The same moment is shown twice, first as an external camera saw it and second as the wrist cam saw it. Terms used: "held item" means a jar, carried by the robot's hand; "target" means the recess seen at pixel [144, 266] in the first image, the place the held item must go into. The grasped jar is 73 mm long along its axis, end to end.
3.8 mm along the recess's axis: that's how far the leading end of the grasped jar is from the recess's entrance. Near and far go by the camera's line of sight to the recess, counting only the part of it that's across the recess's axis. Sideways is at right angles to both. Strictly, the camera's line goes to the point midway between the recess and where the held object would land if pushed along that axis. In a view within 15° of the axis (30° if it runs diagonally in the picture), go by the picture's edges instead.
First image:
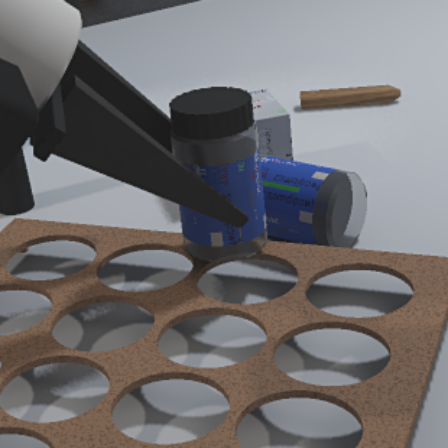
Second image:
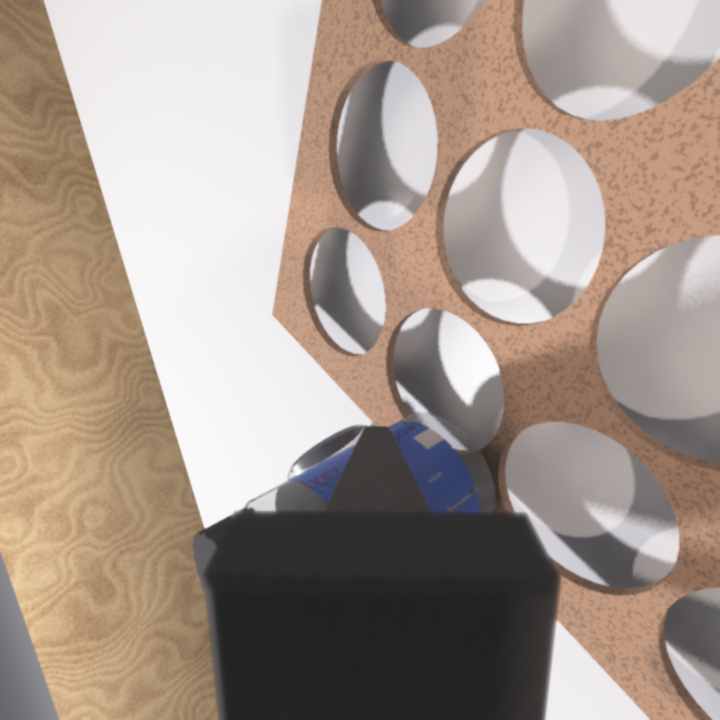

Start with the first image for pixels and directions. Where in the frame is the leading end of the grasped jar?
(225, 244)

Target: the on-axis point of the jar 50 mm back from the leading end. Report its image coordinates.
(215, 146)

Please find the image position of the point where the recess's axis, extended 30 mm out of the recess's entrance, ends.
(137, 209)

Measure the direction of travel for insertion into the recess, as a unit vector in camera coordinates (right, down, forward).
[0.14, 0.93, 0.35]

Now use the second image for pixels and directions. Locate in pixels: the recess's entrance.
(576, 508)

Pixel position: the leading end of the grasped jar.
(444, 469)

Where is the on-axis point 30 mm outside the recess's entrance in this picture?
(508, 569)

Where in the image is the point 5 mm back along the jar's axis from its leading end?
(434, 476)

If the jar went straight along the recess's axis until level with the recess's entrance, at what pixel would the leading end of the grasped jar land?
(452, 464)

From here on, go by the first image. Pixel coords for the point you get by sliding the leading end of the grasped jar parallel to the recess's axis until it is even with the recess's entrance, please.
(226, 252)

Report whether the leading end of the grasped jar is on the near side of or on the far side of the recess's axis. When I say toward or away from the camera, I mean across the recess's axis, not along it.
far side

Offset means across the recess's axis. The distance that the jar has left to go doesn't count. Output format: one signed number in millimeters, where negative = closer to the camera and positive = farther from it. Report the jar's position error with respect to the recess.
6

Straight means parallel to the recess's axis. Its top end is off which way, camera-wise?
Away from the camera.

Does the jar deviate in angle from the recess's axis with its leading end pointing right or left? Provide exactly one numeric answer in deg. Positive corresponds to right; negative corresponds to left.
0

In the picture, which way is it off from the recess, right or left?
right

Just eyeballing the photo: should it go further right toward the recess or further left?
It should go further left.

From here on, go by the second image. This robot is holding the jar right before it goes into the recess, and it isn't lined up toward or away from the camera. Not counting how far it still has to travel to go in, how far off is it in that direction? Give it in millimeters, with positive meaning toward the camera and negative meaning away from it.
-28 mm
